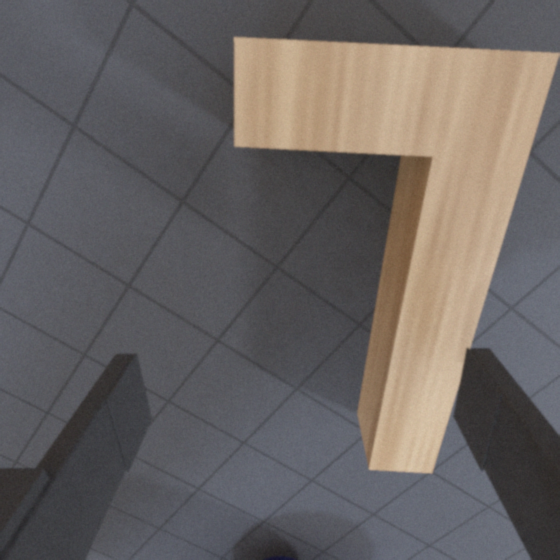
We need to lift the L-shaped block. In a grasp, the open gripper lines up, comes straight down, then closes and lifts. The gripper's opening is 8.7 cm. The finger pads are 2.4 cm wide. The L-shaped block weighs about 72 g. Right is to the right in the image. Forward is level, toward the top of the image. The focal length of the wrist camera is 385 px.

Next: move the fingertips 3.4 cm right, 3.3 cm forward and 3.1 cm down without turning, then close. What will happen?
It's held firmly, and lifts cleanly.

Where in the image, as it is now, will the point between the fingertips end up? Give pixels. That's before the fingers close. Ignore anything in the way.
(408, 235)

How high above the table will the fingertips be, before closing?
1.3 cm

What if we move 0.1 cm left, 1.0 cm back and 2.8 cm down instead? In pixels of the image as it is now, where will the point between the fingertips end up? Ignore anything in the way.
(295, 354)

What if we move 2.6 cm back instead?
(297, 452)
